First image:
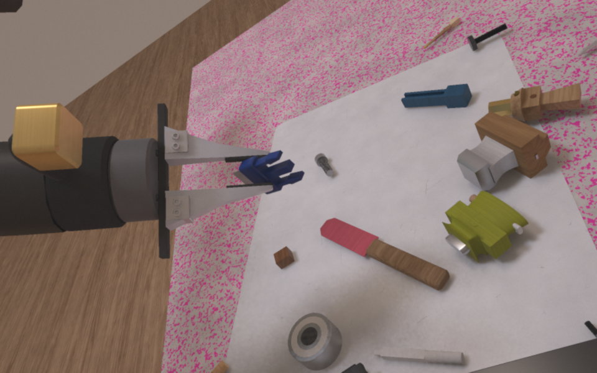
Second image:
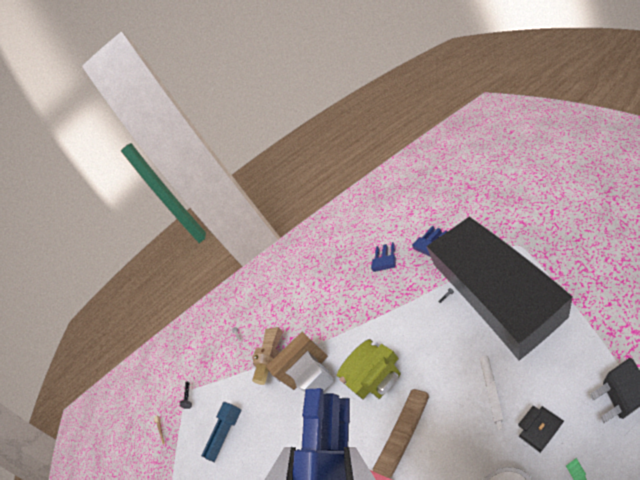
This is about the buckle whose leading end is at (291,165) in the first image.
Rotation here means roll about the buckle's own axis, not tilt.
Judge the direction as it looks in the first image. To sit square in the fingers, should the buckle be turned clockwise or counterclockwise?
Counterclockwise

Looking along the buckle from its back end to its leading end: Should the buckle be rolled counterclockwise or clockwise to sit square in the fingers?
Clockwise
